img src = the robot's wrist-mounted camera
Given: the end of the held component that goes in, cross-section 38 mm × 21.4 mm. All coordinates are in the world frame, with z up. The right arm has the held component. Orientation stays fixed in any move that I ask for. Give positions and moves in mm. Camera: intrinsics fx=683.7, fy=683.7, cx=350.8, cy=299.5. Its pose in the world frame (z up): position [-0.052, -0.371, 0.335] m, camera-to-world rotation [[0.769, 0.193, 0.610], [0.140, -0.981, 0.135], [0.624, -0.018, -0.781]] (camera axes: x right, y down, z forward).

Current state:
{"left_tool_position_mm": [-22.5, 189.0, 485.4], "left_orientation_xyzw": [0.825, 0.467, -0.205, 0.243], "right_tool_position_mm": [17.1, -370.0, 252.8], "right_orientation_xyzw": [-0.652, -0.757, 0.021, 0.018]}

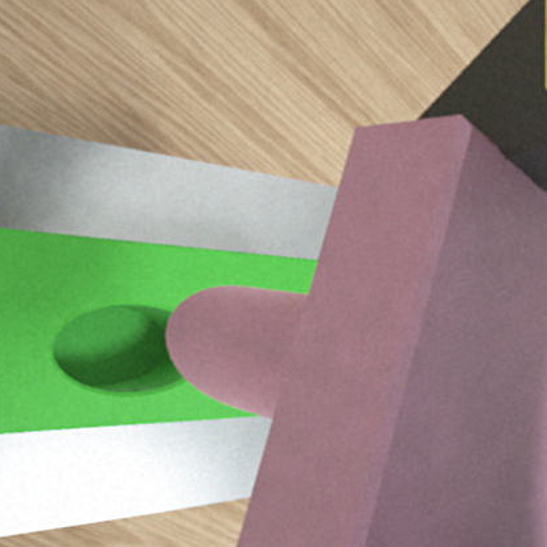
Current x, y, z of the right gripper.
[17.1, -370.0, 252.8]

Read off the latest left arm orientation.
[0.825, 0.467, -0.205, 0.243]
